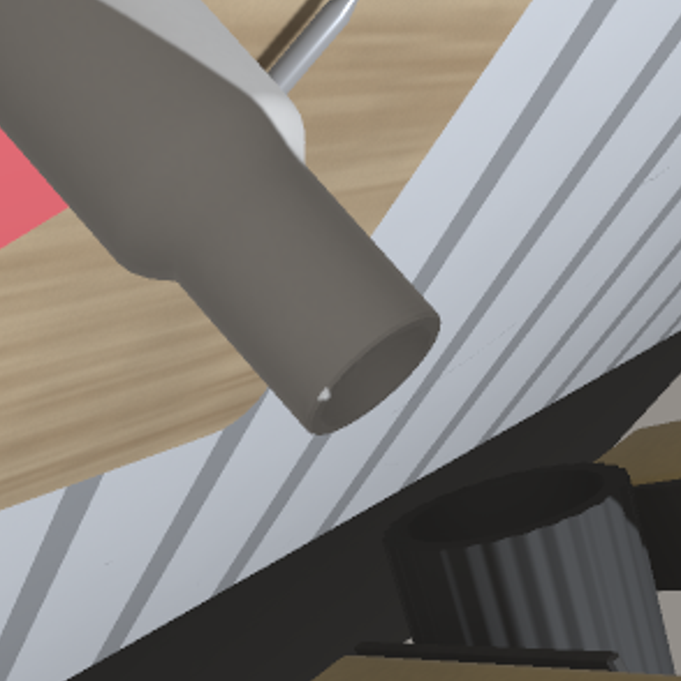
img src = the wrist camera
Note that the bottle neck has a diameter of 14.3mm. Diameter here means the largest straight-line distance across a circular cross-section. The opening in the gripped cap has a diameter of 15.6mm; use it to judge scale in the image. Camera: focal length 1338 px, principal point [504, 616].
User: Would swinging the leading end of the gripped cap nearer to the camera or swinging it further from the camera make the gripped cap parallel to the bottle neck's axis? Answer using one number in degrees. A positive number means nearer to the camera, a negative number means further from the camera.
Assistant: -24

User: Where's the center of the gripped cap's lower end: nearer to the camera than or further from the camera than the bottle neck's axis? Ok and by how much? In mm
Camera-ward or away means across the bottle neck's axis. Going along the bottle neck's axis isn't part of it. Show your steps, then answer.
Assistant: Leading end at [504, 504], bottle neck at [376, 377]
Gap along the axis ≈ 15.7 mm
Pushed straight on, it lands at [370, 352]
Its miss has a component of 22.5 px nearer to the camera
Scale that way ≈ 3.66 px/mm
Offset = 22.5 / 3.66 = 6.1 mm
Final answer: Nearer, 6.1 mm

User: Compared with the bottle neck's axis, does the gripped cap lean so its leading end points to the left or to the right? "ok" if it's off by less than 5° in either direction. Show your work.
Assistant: Leading end at [504, 504]
10 mm back along its center line: [536, 624]
If it were straight, that would be at [592, 603]
The difference has a component of 56.7 px to the left
At about 13.07 px/mm, that's 56.7 / 13.07 = 4.3 mm
Its back end leans asin(4.3 / 10) = 25° that way, so its leading end points to the right
Final answer: Right
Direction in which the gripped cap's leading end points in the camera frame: [-0.25, -0.91, -0.32]
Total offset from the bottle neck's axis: 6.2 mm
